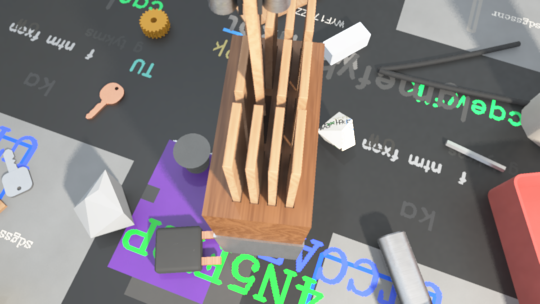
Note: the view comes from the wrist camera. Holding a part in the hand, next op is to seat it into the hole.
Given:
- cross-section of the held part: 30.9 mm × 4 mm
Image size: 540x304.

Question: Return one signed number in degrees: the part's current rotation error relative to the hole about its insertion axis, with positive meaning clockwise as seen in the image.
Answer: -9

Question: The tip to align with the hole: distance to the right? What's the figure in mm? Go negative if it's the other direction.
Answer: +2

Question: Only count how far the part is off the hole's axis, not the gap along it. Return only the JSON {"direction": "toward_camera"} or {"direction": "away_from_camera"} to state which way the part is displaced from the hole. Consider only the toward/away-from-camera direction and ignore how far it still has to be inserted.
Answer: {"direction": "away_from_camera"}

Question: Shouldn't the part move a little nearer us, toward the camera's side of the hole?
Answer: Yes

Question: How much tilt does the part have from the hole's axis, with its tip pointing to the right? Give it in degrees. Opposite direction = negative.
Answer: +2

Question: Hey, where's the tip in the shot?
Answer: [260, 89]

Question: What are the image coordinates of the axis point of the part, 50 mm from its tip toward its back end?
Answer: [254, 29]

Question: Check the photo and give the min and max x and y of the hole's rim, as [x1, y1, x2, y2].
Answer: [257, 95, 271, 143]

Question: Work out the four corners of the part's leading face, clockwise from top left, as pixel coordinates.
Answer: [255, 64], [262, 64], [265, 115], [257, 116]

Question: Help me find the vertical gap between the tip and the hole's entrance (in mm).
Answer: 34 mm

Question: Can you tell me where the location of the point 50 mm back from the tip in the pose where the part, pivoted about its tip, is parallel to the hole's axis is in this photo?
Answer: [258, 30]

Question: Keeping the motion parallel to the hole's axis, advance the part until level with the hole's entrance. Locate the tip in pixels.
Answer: [261, 117]
